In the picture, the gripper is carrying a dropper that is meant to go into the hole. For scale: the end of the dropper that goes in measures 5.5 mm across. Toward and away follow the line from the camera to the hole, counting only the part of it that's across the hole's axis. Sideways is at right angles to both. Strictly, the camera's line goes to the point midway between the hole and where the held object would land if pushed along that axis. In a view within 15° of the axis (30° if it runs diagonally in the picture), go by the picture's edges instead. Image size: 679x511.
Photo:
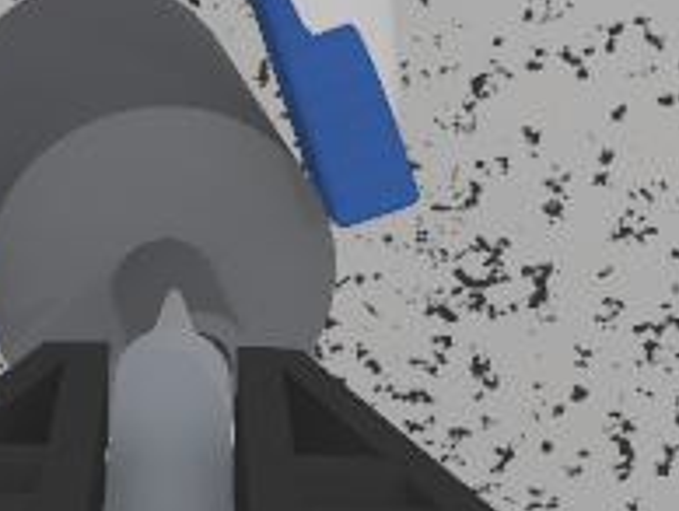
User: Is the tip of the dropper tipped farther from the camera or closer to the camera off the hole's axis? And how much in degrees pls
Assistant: 3.3° farther
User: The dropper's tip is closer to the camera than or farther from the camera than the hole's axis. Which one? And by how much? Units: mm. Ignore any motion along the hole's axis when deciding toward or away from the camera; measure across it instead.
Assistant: 7.1 mm closer
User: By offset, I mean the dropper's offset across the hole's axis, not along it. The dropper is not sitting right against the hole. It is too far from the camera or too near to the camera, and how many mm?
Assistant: Too near to the camera, by 7.1 mm.
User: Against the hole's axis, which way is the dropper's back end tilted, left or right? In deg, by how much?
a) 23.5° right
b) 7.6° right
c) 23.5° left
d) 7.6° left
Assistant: d
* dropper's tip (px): (174, 295)
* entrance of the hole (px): (196, 367)
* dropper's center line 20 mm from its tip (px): (172, 378)
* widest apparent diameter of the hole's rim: 73 px
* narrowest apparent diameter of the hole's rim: 67 px
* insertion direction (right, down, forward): [-0.03, -0.30, 0.95]
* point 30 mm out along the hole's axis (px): (253, 509)
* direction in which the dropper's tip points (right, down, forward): [0.12, -0.30, 0.95]
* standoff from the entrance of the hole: 0.2 mm
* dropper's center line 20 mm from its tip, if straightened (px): (209, 379)
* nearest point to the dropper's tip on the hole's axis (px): (196, 368)
